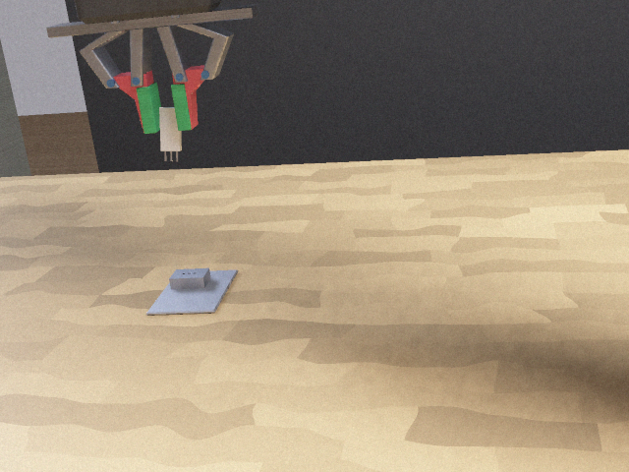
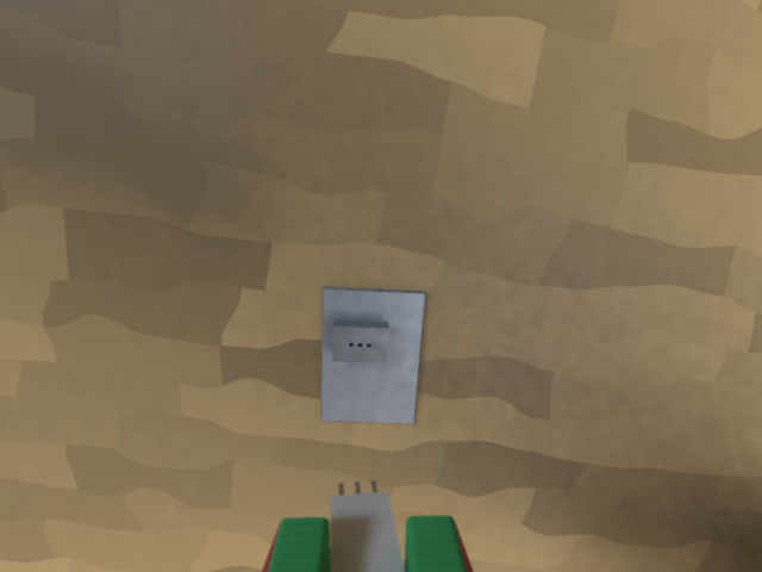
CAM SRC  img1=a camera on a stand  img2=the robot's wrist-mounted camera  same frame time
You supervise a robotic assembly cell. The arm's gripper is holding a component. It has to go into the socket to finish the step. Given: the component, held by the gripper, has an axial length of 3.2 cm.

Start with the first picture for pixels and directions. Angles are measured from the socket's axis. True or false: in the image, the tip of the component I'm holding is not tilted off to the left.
False
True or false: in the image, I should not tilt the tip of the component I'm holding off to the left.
True
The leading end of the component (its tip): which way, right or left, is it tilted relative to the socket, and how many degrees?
Left, 7°
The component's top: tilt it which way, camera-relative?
Toward the camera.
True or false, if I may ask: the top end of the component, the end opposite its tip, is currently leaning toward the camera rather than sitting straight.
False
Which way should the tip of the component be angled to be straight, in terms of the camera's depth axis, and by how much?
Away from the camera, 6°
